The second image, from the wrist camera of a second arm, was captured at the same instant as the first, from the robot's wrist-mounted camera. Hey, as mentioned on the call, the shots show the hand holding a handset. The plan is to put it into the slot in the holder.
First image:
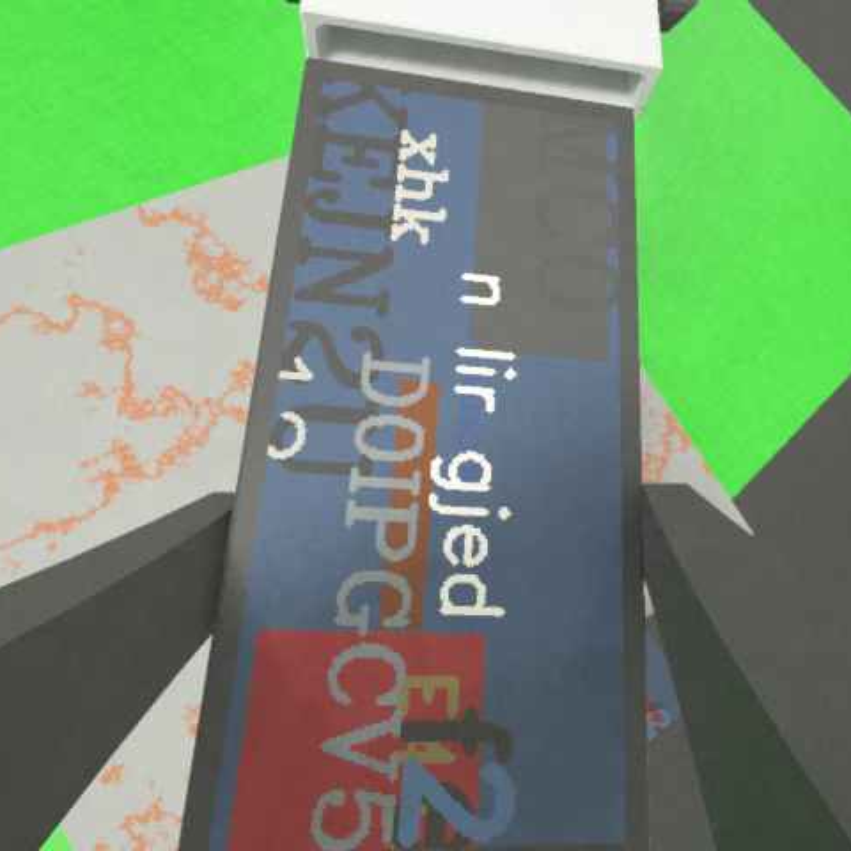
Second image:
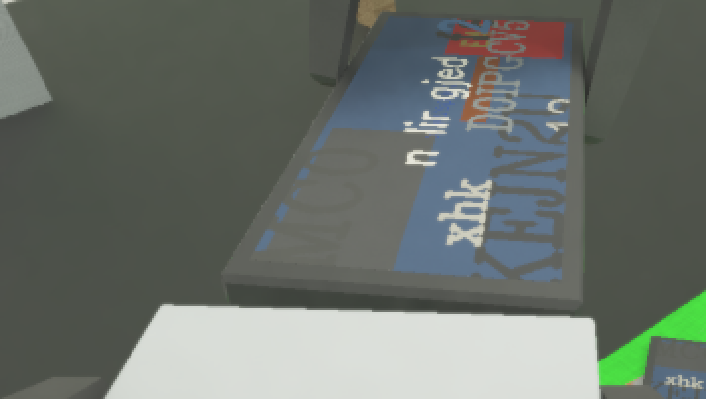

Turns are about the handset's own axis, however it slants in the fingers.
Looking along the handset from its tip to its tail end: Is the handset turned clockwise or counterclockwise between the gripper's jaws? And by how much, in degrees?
Counterclockwise, 11.8 degrees
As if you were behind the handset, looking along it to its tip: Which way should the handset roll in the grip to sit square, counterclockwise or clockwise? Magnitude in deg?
Counterclockwise, 11.8 degrees
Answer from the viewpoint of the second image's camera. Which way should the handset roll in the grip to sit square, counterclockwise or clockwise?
Clockwise
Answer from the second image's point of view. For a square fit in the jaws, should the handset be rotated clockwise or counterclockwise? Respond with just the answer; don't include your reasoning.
Clockwise
